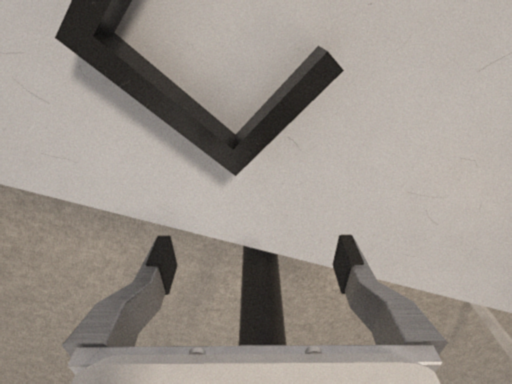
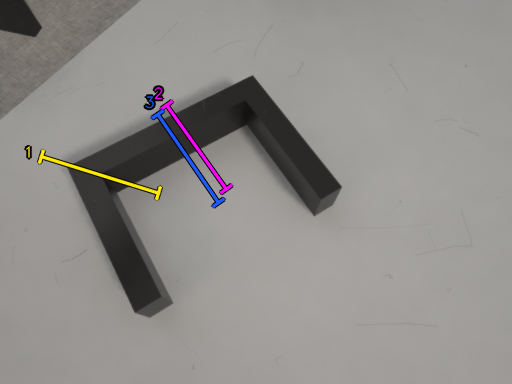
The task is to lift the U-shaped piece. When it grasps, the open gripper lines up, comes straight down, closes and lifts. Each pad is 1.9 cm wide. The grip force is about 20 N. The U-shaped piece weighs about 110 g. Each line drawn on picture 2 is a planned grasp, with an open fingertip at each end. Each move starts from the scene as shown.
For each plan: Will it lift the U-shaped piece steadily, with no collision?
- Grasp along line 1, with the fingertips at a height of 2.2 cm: Yes.
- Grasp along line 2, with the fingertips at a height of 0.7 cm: Yes.
